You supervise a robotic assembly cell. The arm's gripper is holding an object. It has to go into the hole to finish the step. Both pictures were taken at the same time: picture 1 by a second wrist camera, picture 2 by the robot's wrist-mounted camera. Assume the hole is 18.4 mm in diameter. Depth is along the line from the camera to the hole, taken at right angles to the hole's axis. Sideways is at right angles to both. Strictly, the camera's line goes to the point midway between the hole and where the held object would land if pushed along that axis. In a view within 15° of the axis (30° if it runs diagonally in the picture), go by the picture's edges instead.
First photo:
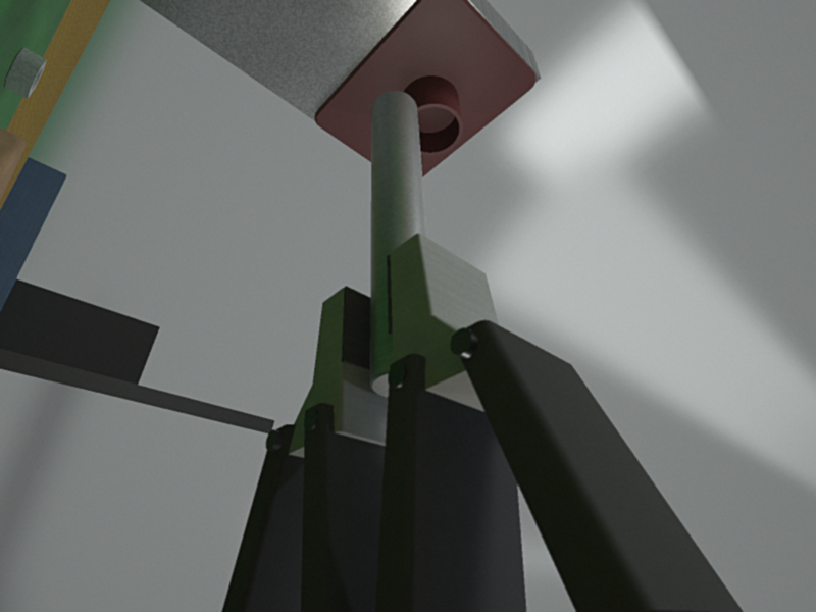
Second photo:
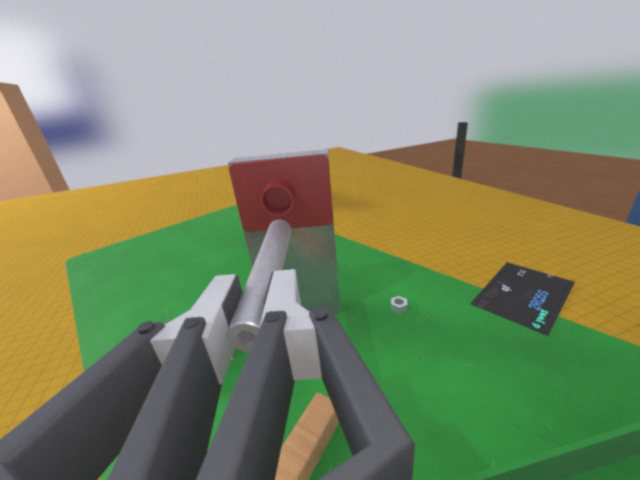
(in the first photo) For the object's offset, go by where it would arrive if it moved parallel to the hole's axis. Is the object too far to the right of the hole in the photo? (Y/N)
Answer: N

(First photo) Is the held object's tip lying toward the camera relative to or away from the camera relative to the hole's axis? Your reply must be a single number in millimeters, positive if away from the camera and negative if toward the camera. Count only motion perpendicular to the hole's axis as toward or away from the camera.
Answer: -13.1

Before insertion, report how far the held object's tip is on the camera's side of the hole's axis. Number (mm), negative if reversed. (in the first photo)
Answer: +13.1

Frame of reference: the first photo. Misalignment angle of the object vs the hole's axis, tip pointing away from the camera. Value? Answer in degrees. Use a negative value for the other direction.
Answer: 0
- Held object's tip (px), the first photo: (394, 111)
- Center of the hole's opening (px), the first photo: (432, 131)
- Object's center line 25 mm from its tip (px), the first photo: (396, 165)
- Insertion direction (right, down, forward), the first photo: [-0.04, -0.83, 0.56]
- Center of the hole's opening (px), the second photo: (276, 200)
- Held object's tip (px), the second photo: (280, 229)
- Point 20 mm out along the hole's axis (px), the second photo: (272, 212)
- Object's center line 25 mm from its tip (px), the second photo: (274, 247)
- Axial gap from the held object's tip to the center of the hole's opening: 5.9 mm
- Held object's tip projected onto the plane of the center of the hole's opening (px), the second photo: (281, 226)
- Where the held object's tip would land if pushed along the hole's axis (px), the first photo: (393, 99)
